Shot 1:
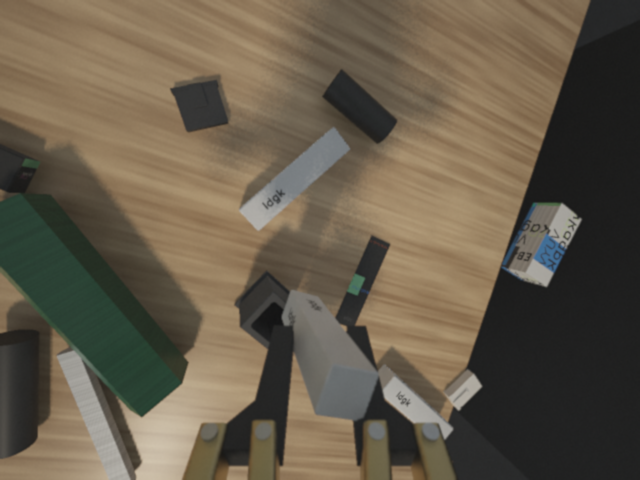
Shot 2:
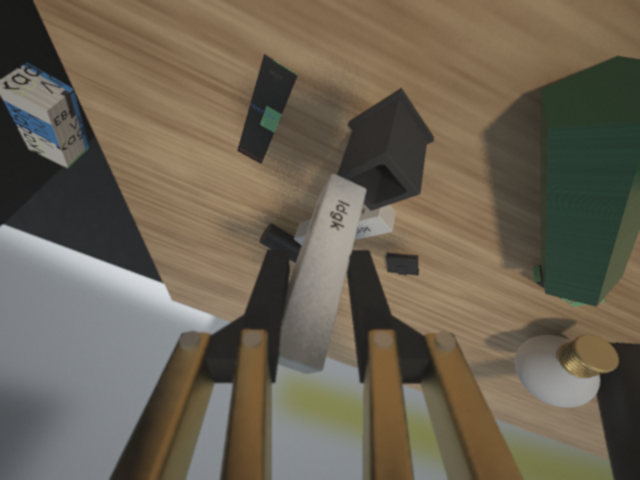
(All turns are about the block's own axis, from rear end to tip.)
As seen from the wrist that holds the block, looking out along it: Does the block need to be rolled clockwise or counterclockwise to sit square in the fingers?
Counterclockwise
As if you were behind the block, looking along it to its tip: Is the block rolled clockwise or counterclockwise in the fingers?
Clockwise
